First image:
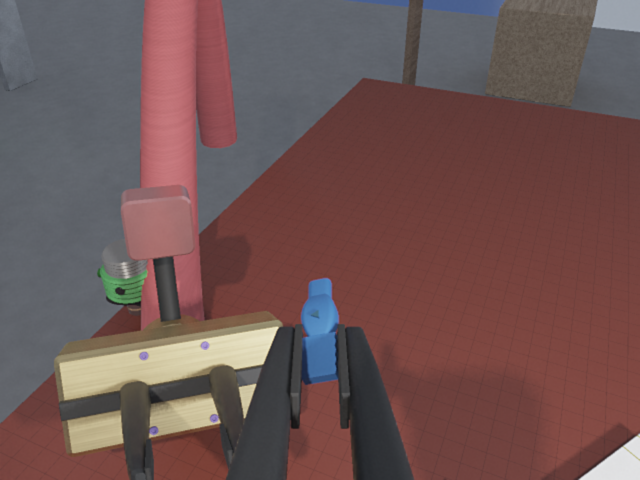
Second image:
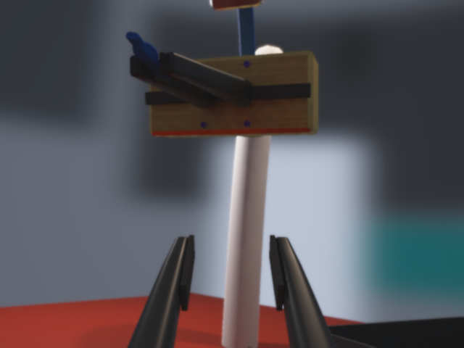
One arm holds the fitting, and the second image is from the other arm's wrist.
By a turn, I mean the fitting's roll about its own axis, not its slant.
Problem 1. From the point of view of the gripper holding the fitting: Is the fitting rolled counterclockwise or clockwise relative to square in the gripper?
counterclockwise
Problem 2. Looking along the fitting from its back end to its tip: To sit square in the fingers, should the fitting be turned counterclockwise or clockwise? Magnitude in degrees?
clockwise, 17°
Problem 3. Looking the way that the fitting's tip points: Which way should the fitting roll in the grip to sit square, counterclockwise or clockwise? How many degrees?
clockwise, 17°
